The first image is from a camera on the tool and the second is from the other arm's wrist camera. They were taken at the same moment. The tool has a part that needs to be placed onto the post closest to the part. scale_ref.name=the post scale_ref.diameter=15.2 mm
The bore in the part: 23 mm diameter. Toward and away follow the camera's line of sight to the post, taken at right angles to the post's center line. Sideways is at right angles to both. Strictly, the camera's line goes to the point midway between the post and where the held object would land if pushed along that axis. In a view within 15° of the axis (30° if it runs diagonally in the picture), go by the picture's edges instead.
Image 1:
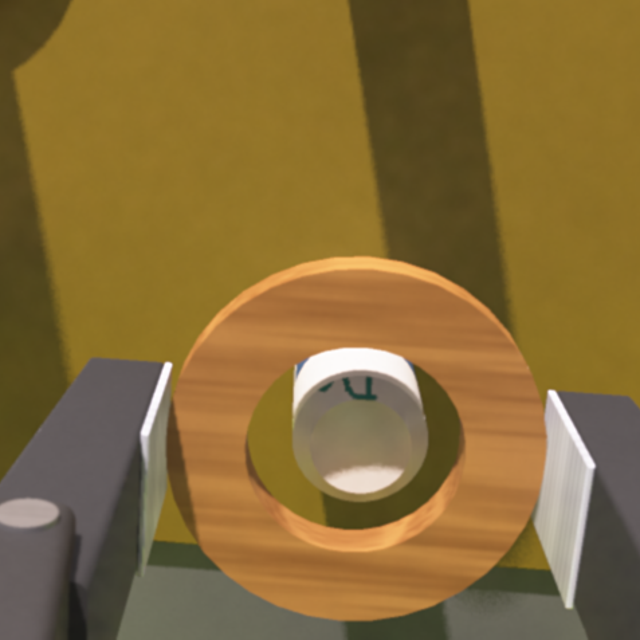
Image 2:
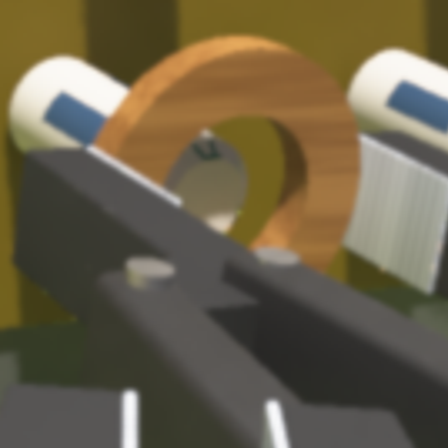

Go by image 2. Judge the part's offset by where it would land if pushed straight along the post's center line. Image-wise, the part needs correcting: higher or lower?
Lower

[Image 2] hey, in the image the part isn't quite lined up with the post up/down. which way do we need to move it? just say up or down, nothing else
down

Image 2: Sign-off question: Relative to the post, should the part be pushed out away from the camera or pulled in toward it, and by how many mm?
Out away from the camera, 2 mm

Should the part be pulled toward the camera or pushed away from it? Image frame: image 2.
pushed
